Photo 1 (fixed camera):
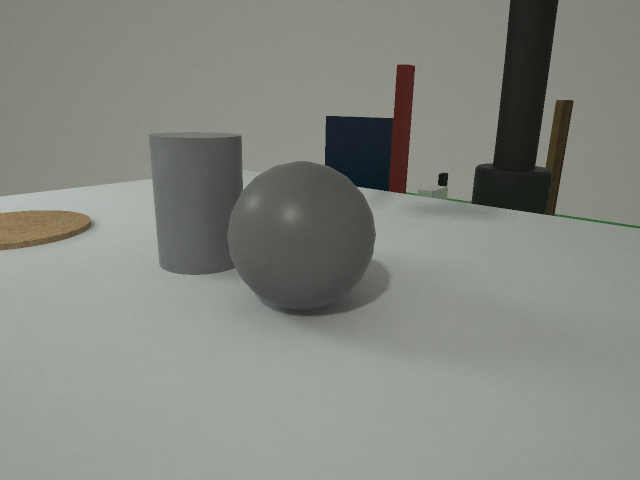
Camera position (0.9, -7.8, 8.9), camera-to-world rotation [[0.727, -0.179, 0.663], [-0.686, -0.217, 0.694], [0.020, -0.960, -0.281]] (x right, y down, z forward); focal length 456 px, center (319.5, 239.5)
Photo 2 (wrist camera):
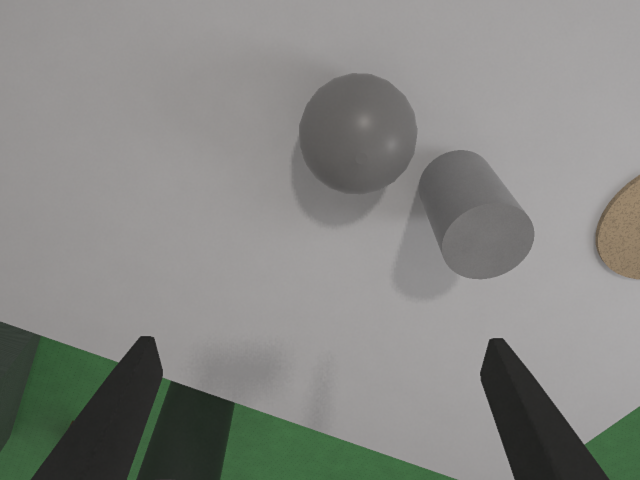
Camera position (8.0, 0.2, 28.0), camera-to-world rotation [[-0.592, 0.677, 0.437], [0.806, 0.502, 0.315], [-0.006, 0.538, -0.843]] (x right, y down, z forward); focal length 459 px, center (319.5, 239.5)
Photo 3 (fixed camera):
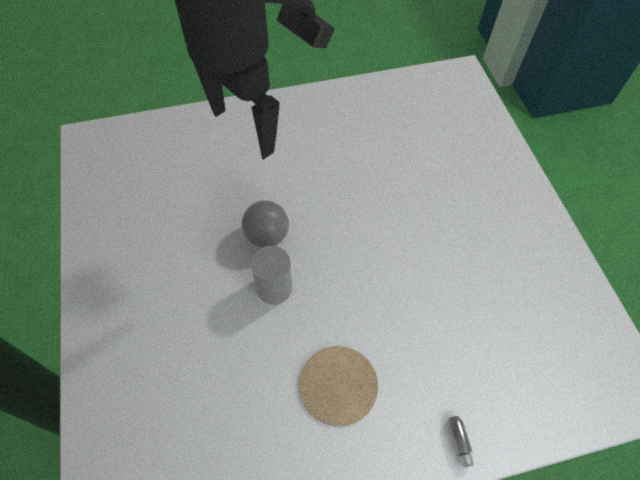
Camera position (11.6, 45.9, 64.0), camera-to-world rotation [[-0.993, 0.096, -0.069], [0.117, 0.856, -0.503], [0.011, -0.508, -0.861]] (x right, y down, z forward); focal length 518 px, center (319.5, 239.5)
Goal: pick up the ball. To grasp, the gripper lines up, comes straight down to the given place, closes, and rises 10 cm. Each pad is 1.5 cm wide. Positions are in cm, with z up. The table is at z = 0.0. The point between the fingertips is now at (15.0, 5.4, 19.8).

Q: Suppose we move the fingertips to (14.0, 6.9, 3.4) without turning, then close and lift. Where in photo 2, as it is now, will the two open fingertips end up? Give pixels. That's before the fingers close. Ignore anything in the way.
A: (280, 134) and (430, 135)

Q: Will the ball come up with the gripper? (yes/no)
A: yes

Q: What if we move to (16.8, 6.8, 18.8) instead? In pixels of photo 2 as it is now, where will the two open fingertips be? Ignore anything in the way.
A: (185, 383) and (463, 385)

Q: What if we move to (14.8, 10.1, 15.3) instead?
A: (317, 314) and (544, 315)

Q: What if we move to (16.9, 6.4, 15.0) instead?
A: (200, 295) and (426, 296)

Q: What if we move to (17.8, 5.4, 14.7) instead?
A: (166, 296) and (389, 297)

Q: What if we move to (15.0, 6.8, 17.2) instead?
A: (223, 311) and (490, 313)

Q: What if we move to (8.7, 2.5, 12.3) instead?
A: (234, 19) and (501, 20)

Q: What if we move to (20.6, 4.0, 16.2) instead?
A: (86, 351) and (314, 352)

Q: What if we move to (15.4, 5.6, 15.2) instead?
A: (200, 264) and (441, 265)
